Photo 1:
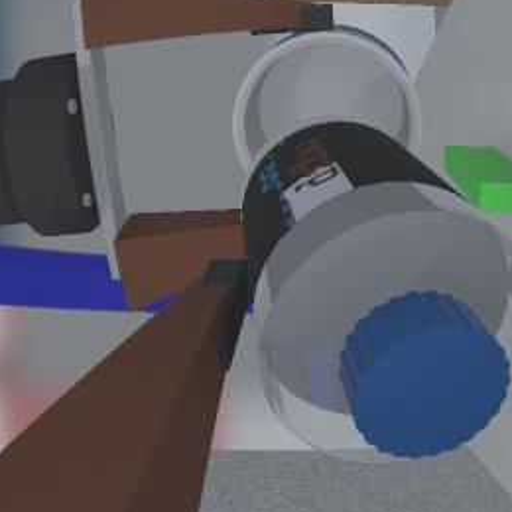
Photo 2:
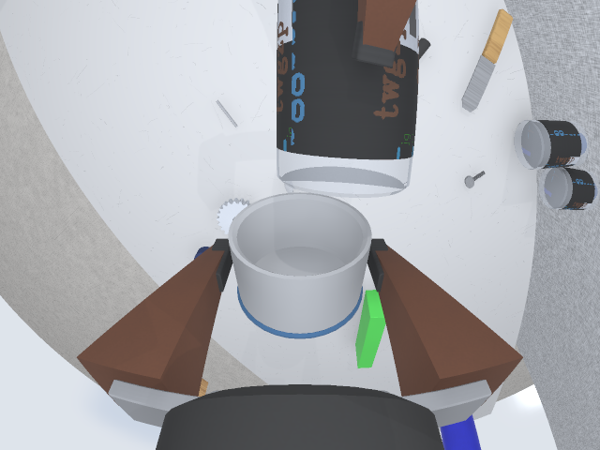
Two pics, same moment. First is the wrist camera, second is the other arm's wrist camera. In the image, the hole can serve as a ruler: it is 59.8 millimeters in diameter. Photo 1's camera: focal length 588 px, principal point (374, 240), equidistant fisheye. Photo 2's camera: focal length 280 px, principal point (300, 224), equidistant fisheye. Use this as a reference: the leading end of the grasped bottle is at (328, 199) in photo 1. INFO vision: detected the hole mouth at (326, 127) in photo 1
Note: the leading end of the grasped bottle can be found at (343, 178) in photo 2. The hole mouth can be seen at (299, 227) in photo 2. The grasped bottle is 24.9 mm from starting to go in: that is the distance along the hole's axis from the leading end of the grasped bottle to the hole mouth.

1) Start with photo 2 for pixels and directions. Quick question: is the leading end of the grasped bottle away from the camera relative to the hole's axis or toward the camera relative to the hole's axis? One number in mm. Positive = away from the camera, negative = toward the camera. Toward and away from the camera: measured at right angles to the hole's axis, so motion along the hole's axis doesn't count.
2.3

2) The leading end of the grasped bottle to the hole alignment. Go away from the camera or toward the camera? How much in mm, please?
Toward, 2.3 mm

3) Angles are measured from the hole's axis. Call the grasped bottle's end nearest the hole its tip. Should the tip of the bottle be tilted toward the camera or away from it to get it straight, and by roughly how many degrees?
Away from the camera, 12°

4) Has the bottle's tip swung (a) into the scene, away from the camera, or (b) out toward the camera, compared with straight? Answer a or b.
b
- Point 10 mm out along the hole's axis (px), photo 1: (325, 133)
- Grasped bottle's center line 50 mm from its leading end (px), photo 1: (363, 265)
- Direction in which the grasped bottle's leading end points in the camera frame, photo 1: [-0.24, -0.38, 0.89]
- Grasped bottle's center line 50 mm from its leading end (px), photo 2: (347, 60)
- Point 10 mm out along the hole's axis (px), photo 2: (299, 209)
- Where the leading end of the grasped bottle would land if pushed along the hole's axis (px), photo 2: (338, 226)
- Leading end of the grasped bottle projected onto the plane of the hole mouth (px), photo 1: (331, 177)
